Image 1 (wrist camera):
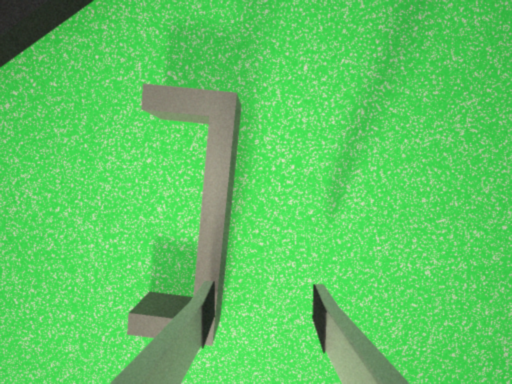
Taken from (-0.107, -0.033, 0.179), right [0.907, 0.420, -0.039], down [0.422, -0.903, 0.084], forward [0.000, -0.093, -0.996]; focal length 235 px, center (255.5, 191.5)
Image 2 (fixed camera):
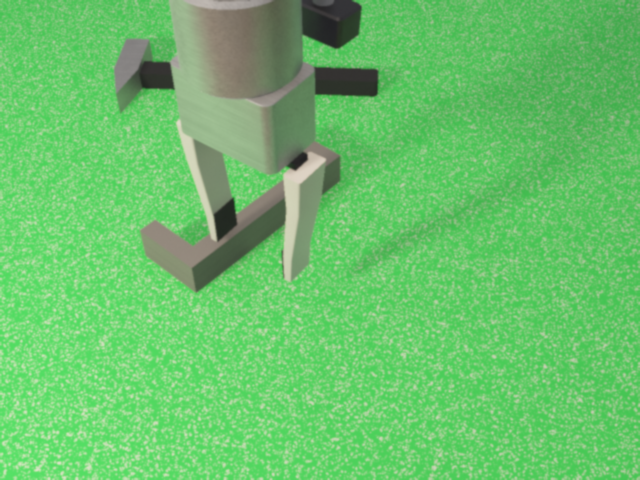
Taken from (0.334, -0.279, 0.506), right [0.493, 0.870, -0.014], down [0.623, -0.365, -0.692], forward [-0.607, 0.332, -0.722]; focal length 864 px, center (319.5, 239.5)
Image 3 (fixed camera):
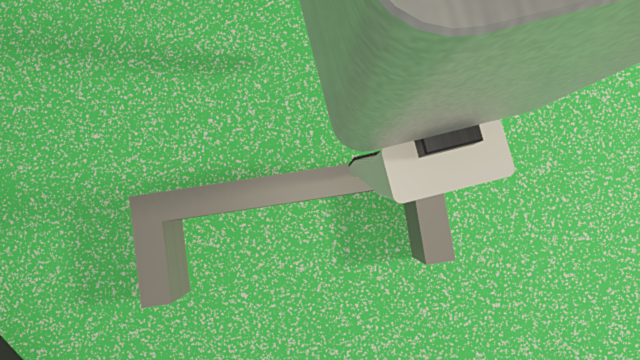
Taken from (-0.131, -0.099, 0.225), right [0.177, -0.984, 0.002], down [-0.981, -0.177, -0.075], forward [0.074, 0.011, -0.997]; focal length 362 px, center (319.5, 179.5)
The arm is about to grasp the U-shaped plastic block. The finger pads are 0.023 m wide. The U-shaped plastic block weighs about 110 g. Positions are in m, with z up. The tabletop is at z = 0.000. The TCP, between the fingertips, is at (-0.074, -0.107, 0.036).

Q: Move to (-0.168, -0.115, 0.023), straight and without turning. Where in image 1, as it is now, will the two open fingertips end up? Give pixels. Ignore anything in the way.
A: (92, 240) and (180, 242)

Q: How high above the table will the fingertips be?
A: 0.023 m

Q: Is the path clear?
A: No
